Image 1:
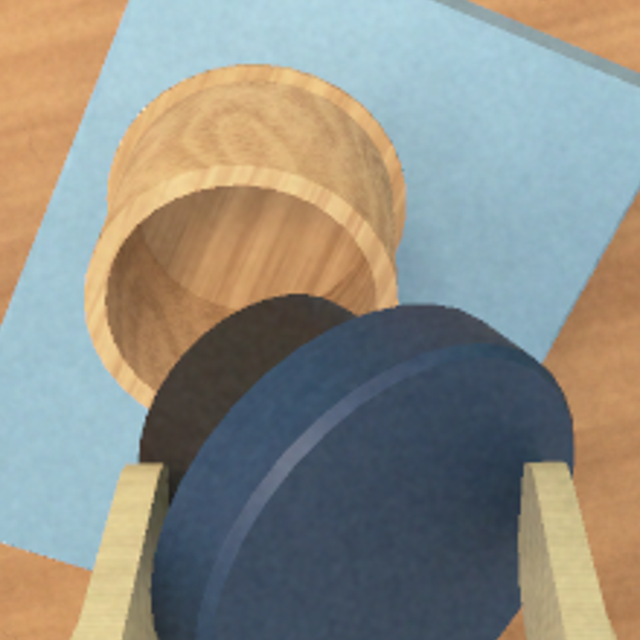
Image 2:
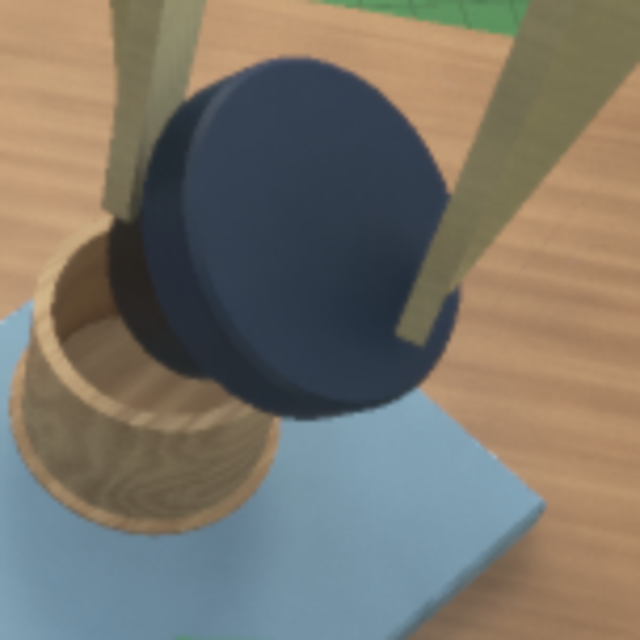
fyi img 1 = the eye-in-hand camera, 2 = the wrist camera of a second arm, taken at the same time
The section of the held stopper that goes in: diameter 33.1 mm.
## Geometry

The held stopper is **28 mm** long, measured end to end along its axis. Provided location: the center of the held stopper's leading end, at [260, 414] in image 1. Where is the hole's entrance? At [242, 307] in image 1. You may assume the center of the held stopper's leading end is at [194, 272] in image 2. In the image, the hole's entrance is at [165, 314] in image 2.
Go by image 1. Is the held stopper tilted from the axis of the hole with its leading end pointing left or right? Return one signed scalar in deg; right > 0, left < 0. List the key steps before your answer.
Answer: Leading end at [260, 414]
20 mm back along its center line: [362, 513]
If it were straight, that would be at [247, 534]
The difference has a component of 113.1 px right
At about 9.9 px/mm, that's 113.1 / 9.9 = 11.4 mm
Its rear end leans asin(11.4 / 20) = 35° that way, so its leading end points left
Answer: -35

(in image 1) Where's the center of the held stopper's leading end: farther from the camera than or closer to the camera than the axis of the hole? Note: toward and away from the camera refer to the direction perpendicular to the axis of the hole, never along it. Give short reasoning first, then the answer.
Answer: Image 1: leading end at [260, 414], hole at [242, 307]
Image 2: leading end at [194, 272], hole at [165, 314]
Let g be the gap along the axis, d the offset away from image 1's camera, and s the offset to the right in image 1
s ≈ 3.8 mm
In image 1 it looks 11.7 mm out along the axis: 0.52 g + 0.86 d - 0.02 s = 11.7
In image 2 it looks 6.6 mm out along the axis: 0.54 g - 0.79 d - 0.29 s = 6.6
Solving: g = 18.2 mm, d = 2.7 mm
Answer: farther
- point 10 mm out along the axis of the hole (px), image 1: [235, 351]
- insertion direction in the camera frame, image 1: [-0.06, -0.37, 0.93]
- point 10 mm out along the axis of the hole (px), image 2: [173, 277]
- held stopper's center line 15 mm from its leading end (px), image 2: [266, 250]
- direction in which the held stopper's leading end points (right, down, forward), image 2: [-0.48, 0.25, 0.84]
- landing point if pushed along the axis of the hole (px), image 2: [178, 340]
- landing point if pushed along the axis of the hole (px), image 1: [270, 329]
